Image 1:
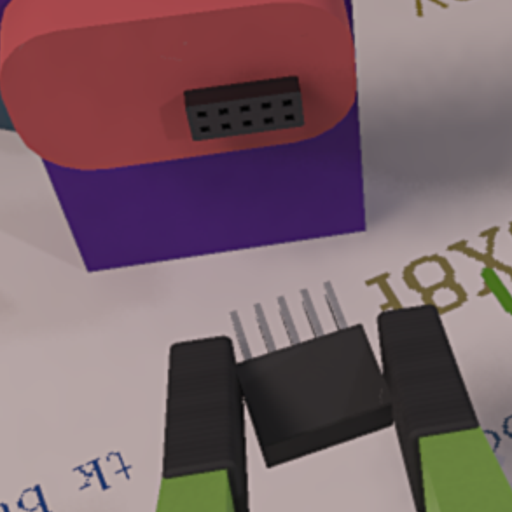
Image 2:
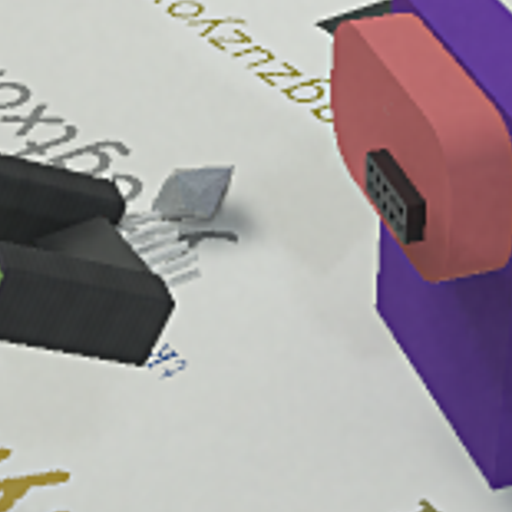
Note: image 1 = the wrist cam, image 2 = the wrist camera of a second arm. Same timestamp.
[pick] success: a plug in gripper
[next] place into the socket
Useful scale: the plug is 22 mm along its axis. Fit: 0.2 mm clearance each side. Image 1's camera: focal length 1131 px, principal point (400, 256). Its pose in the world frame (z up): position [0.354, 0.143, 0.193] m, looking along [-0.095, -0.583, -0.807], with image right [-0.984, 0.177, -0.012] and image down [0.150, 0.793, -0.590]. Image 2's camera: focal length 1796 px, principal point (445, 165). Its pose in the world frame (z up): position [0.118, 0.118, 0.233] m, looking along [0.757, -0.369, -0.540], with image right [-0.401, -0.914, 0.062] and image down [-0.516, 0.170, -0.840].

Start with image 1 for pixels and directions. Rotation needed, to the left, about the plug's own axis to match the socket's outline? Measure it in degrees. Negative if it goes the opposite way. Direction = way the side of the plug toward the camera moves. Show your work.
Across its leading end, its midline runs from (231, 319) to (330, 288)
Matched to the socket, that would run from (231, 319) to (330, 288)
So it's rolled about 0°
Answer: 0
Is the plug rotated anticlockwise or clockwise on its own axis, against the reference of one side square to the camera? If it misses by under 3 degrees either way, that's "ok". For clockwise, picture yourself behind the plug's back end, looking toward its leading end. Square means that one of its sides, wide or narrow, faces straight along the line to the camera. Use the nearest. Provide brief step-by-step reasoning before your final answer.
Across its leading end, its midline runs from (231, 319) to (330, 288)
Square to the camera, that would run from (231, 322) to (330, 286)
So it's rolled about 5° clockwise
Answer: clockwise
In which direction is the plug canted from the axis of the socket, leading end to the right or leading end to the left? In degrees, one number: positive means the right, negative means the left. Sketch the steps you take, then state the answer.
Leading end at (281, 304)
20 mm back along its center line: (325, 423)
If it were straight, that would be at (298, 425)
The difference has a component of 26.8 px to the right
At about 7.42 px/mm, that's 26.8 / 7.42 = 3.6 mm
Its back end leans asin(3.6 / 20) = 10° that way, so its leading end points to the left
Answer: -10
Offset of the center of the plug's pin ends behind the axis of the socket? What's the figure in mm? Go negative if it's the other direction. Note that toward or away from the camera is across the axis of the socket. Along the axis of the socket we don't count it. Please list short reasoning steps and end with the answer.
Image 1: leading end at (281, 304), socket at (246, 116)
Image 2: leading end at (178, 242), socket at (384, 197)
Let g be the gap along the axis, d the offset away from image 1's camera, and s the offset to the right in image 1
s ≈ 1.4 mm
In image 1 it looks 27.4 mm out along the axis: 0.72 g + 0.69 d = 27.4
In image 2 it looks 0.9 mm across the axis (down is positive): 0.79 d + 0.61 s = 0.9
Solving: g = 38.0 mm, d = 0.1 mm
Answer: +0.1
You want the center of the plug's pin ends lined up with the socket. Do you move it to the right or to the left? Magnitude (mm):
1.4 mm left
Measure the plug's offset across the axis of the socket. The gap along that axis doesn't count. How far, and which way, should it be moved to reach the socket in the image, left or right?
1.4 mm left
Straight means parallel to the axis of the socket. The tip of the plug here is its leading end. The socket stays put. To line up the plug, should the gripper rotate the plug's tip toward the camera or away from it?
Rotate the tip 4° away from the camera.
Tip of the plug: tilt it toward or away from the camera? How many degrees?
Away, 4°
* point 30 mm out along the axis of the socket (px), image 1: (265, 261)
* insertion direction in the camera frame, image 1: [-0.18, -0.79, 0.58]
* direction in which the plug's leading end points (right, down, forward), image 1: [-0.35, -0.80, 0.49]
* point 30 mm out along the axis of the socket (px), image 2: (221, 228)
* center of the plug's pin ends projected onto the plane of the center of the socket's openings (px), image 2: (387, 202)
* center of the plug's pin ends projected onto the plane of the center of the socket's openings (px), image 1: (254, 116)
